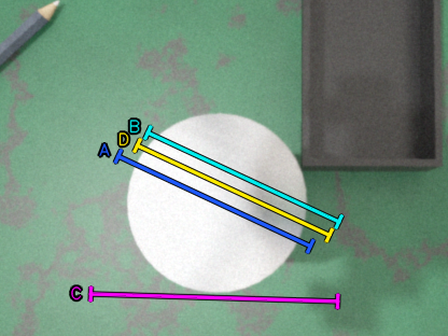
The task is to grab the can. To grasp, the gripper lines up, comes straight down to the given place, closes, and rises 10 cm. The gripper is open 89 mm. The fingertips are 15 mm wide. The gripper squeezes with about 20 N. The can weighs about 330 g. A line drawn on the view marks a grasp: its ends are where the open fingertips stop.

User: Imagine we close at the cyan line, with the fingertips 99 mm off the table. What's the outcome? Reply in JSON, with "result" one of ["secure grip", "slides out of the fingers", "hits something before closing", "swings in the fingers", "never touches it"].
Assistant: {"result": "secure grip"}
